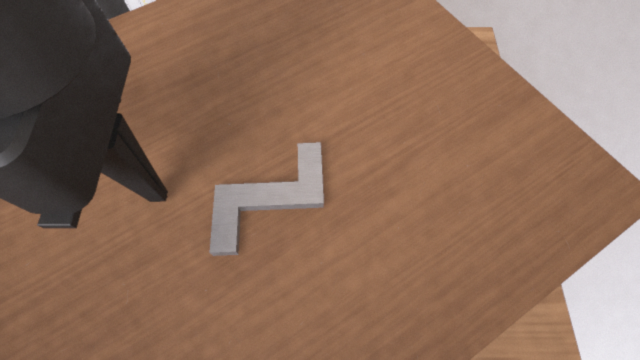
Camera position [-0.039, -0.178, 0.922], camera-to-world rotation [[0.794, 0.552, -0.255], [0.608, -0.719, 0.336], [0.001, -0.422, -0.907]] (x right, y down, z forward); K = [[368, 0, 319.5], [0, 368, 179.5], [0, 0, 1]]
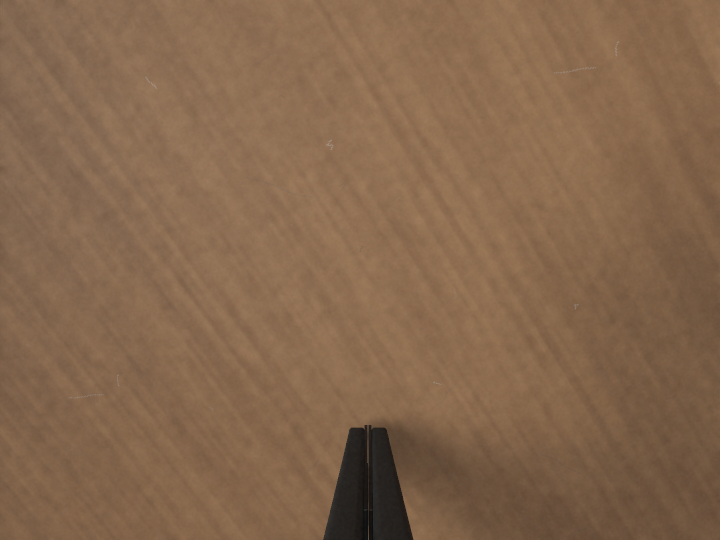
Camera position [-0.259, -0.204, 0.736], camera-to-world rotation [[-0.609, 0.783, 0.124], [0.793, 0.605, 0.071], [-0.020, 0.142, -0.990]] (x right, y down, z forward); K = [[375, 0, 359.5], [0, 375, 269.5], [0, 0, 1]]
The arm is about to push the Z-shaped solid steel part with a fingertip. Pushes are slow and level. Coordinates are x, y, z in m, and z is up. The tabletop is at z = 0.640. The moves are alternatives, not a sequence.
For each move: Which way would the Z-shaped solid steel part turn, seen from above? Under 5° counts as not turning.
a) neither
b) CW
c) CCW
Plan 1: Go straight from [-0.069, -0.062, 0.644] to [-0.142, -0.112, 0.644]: a
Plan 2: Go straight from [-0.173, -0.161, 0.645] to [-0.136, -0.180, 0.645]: c
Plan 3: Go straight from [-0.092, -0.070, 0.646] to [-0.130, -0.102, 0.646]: a
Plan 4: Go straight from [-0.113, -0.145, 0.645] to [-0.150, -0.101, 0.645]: a
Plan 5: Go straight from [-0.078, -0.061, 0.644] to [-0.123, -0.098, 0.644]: a
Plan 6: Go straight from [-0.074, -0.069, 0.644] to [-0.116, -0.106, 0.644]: b
